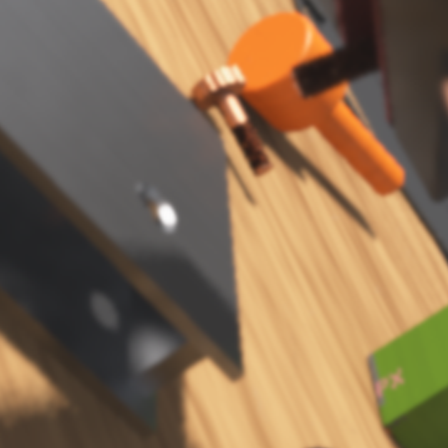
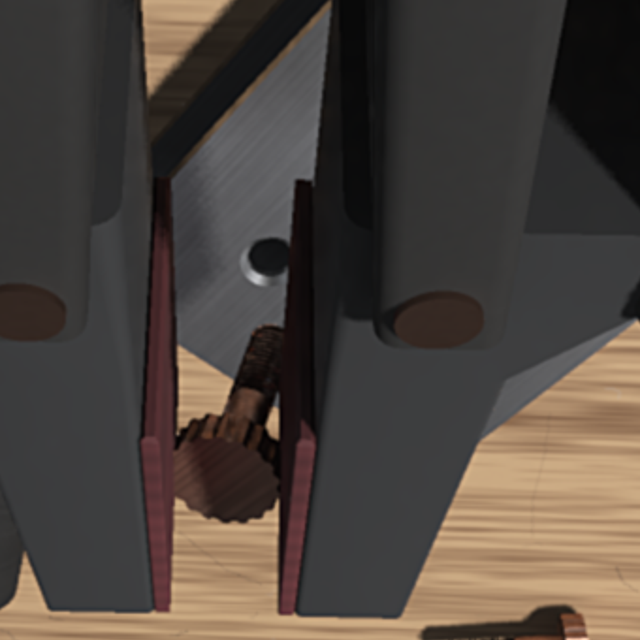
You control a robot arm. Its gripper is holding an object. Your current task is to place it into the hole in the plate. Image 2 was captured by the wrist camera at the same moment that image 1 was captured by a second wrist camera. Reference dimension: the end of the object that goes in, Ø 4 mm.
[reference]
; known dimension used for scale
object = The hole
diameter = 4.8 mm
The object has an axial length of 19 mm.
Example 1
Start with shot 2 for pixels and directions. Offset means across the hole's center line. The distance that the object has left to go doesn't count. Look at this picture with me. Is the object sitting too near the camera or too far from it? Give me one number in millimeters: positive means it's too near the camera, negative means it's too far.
+7 mm

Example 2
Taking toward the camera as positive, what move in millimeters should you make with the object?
-7 mm

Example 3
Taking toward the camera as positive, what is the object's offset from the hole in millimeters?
7 mm

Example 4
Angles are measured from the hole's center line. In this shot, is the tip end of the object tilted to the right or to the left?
It's tilted to the right.

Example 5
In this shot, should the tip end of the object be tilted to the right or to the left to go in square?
It should be tilted to the left.
